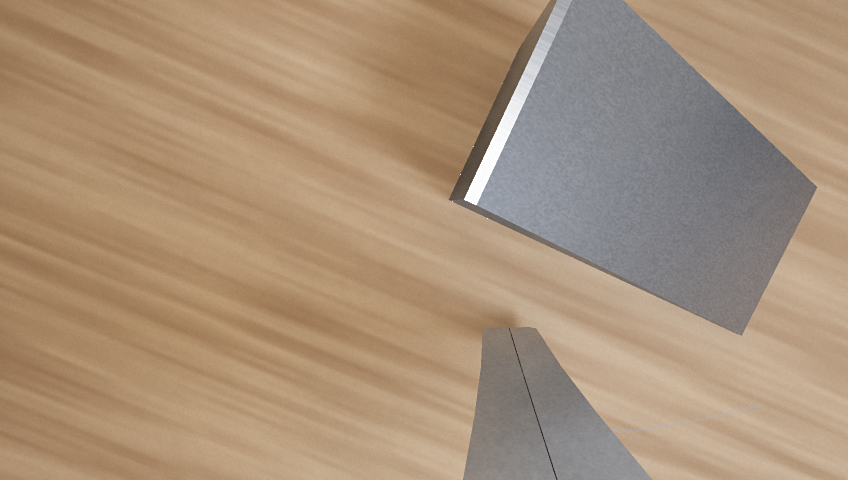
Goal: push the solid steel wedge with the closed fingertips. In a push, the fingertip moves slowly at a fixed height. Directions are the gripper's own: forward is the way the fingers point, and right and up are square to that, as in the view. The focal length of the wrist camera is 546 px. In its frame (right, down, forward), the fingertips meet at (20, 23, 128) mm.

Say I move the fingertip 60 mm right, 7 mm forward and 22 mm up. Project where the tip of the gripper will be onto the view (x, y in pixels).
(766, 234)

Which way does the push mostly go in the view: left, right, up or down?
right

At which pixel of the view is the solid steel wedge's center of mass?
(609, 169)

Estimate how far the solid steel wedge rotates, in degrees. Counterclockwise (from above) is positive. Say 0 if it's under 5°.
26
